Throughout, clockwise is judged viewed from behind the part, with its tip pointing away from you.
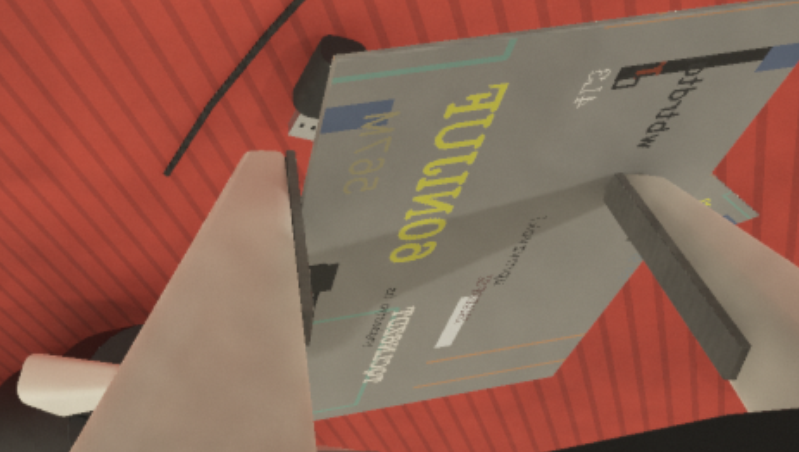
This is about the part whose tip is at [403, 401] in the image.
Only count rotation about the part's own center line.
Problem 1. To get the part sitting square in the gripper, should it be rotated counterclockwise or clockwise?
Clockwise
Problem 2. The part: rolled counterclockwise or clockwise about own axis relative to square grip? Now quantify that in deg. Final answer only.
16° counterclockwise
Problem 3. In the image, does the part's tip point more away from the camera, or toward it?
Away
